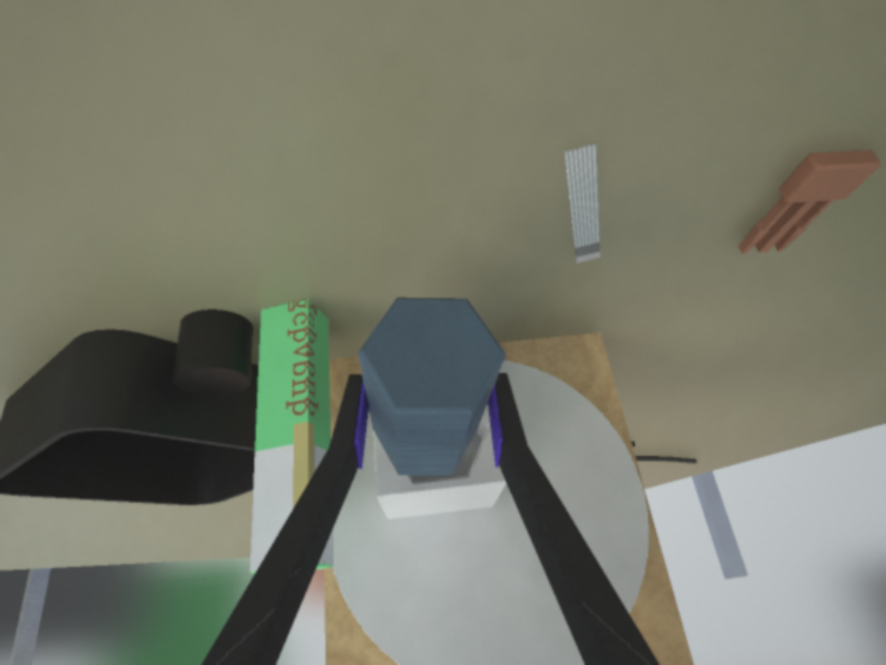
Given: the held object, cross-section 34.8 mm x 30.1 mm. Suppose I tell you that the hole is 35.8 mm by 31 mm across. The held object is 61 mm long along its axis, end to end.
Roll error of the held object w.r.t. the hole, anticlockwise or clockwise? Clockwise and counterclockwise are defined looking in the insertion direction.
clockwise
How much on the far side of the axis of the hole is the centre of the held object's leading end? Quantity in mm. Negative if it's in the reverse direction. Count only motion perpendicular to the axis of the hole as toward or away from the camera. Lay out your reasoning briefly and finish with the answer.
Tip at (425, 430), hole at (436, 433)
Gap along the axis ≈ 8.2 mm
Pushed straight in, it lands at (425, 437)
Its miss has a component of 3.8 px nearer to the camera
Scale that way ≈ 2.82 px/mm
Offset = 3.8 / 2.82 = 1.3 mm
So: -1.3
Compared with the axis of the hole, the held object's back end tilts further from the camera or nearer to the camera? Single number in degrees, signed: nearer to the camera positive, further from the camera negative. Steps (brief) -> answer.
If it were straight, the held object would be seen about 17° from end-on
It's seen about 17° from end-on
Its back end leans 17 - 17 = 0°
So: 0
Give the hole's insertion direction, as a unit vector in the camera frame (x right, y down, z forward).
[-0.02, 0.46, 0.89]
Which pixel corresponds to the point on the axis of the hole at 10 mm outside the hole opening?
(436, 424)
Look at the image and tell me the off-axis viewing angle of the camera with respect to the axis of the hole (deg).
17
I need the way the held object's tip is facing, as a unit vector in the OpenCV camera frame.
[-0.06, 0.46, 0.89]
